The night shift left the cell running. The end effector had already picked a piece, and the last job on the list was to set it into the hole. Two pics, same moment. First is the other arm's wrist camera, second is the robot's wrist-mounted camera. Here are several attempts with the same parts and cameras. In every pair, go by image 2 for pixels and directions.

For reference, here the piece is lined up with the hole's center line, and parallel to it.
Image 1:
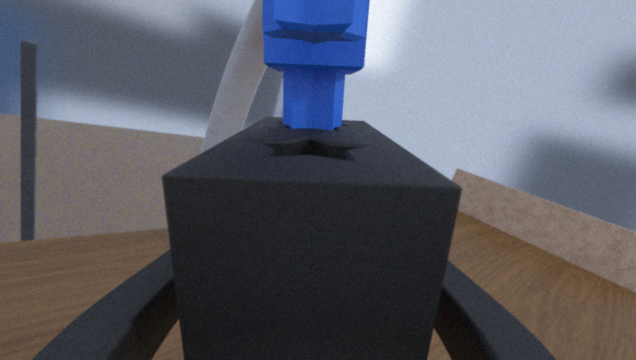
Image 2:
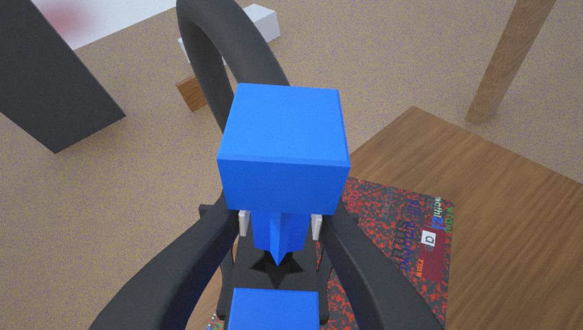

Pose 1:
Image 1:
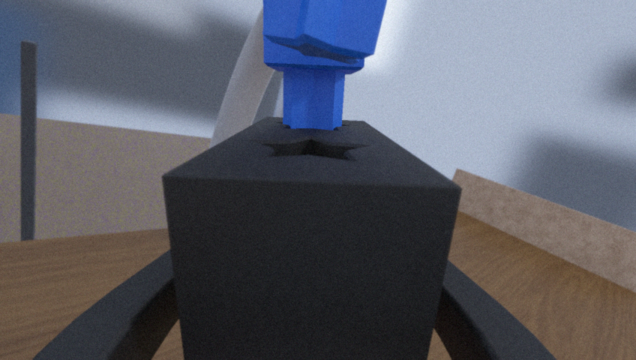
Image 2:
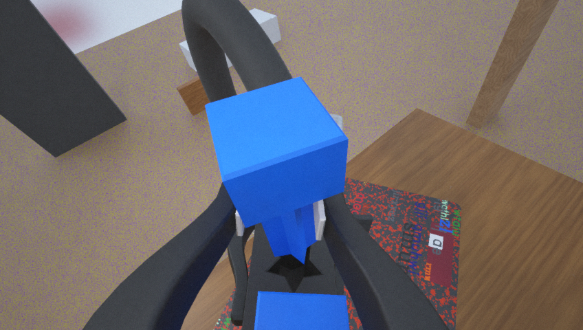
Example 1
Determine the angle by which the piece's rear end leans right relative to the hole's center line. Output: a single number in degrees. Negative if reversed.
-9

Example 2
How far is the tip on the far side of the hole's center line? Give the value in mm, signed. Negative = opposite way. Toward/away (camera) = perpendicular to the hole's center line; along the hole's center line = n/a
2.4

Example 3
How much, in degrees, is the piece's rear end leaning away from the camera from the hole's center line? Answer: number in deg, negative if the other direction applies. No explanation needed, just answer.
-3

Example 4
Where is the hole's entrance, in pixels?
(294, 263)
